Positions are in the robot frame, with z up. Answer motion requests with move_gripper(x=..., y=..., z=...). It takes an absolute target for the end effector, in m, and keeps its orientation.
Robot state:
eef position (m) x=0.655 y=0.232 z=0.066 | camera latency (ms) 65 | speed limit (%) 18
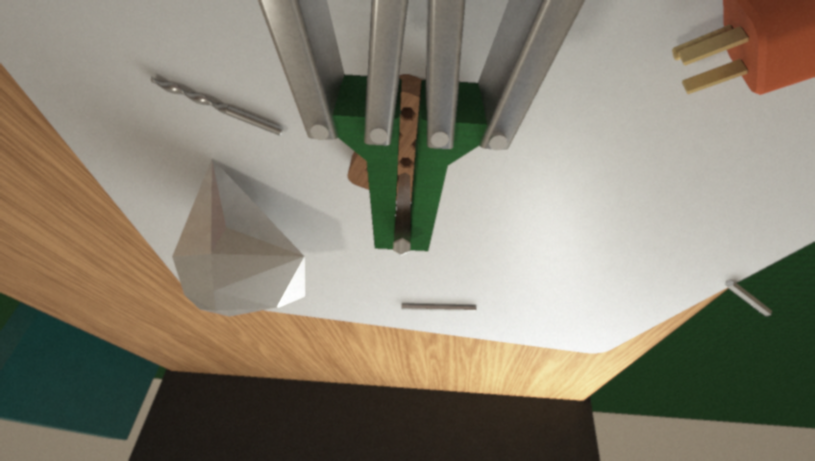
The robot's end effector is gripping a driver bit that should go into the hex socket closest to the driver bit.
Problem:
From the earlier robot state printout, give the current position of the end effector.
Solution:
x=0.655 y=0.232 z=0.066
